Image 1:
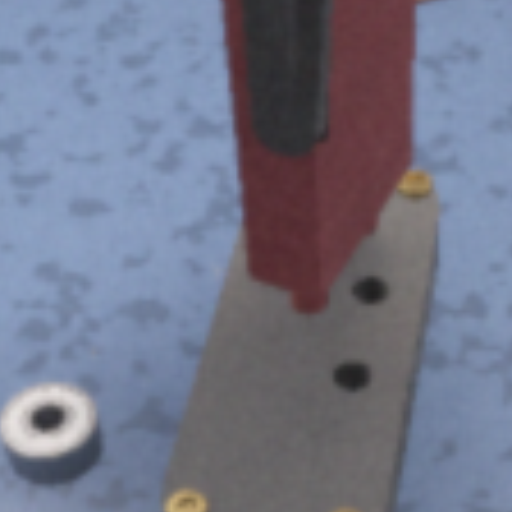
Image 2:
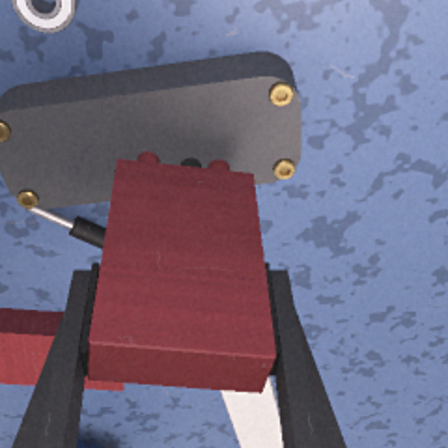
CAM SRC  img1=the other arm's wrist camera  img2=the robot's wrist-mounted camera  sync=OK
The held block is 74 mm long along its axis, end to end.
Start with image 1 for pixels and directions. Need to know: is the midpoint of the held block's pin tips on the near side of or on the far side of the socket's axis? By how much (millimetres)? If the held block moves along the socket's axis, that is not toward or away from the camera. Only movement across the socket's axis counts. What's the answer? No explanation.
10.2 mm to the far side

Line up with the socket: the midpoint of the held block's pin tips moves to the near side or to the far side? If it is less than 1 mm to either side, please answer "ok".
near side

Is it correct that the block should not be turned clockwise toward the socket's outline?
Yes

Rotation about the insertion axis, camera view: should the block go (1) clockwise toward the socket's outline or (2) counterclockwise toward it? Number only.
2

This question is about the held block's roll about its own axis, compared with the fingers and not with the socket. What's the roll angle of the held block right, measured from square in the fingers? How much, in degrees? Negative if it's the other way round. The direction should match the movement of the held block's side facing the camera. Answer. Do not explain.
-7.2
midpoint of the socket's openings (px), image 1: (362, 332)
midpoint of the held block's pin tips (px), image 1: (335, 264)
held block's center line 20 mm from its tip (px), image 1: (332, 175)
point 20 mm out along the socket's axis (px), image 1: (360, 247)
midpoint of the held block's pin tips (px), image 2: (183, 163)
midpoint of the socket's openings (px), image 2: (157, 171)
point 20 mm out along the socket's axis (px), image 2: (154, 211)
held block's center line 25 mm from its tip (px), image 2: (182, 218)
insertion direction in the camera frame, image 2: [0.01, -0.70, 0.71]
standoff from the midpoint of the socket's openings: 6.6 mm
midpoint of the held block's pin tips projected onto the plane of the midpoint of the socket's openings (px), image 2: (183, 151)
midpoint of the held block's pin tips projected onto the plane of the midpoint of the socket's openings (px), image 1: (336, 292)
